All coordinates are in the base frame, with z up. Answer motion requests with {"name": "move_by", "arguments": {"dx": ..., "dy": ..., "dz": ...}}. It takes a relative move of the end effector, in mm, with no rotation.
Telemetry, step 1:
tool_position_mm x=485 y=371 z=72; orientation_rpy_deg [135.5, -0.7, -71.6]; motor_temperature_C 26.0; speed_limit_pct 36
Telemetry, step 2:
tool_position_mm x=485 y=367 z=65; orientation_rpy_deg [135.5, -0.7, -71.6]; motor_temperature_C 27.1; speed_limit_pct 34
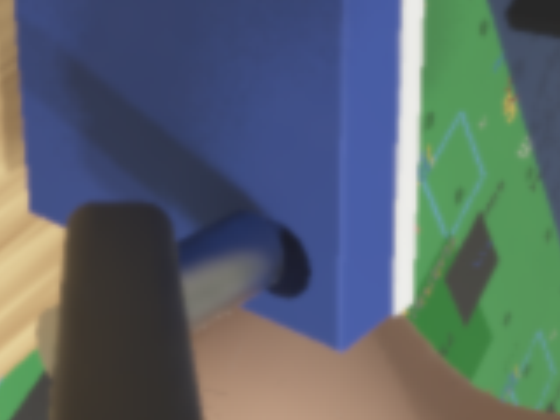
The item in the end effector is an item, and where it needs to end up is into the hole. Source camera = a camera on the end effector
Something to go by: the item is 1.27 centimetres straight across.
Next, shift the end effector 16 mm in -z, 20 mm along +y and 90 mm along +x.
{"name": "move_by", "arguments": {"dx": 90, "dy": 20, "dz": -16}}

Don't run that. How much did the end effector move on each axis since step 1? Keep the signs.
x=0 y=-4 z=-7

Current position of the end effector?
x=485 y=367 z=65
